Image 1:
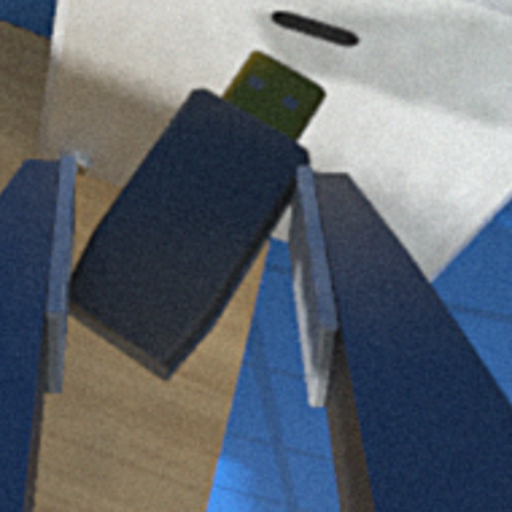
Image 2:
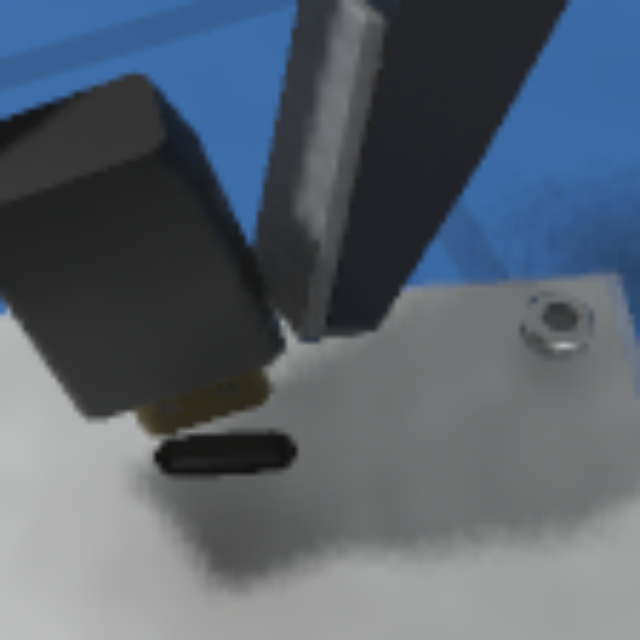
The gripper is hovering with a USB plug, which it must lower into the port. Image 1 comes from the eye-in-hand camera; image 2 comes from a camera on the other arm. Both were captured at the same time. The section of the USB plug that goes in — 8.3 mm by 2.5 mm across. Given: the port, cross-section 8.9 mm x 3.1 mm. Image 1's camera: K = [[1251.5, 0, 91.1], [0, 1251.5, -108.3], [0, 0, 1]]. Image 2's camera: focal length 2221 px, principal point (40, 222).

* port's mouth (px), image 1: (314, 28)
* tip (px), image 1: (289, 72)
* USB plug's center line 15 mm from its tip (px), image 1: (206, 197)
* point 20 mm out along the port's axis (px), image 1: (271, 214)
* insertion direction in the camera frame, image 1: [0.30, -0.76, 0.58]
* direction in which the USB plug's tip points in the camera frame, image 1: [0.57, -0.69, 0.46]
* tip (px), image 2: (206, 406)
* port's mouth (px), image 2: (225, 453)
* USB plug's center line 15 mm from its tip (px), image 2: (138, 286)
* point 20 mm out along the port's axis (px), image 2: (239, 260)
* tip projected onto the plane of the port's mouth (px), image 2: (204, 455)
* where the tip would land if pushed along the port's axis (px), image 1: (301, 24)
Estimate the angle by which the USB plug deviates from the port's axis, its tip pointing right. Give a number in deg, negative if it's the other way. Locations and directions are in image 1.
+17
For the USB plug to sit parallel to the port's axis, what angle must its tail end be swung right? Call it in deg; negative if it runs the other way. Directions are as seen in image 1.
+17
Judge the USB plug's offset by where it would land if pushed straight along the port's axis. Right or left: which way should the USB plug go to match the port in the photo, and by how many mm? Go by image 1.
Right, 1.4 mm
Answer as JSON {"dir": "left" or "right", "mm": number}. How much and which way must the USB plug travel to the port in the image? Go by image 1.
{"dir": "right", "mm": 1.4}
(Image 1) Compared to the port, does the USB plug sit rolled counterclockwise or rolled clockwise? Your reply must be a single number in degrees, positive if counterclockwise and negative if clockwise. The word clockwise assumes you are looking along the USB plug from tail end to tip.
+6
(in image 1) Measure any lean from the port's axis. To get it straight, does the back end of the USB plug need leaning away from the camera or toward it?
Toward the camera
